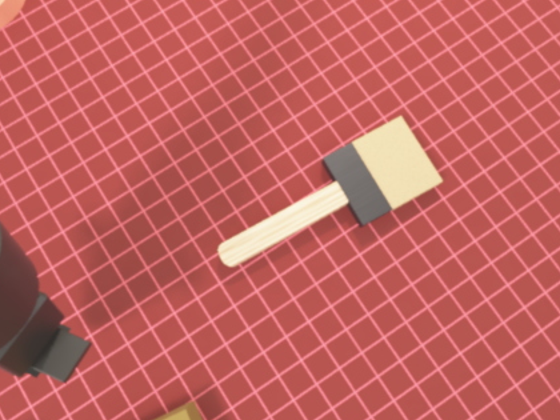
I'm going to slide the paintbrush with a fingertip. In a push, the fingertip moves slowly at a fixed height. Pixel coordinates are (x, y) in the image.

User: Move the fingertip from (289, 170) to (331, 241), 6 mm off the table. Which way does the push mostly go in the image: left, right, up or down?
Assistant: down

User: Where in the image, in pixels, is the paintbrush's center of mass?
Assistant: (347, 190)

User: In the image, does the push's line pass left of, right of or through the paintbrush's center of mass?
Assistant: Left of it

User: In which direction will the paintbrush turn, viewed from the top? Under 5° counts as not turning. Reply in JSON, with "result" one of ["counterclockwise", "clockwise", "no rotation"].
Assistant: {"result": "counterclockwise"}
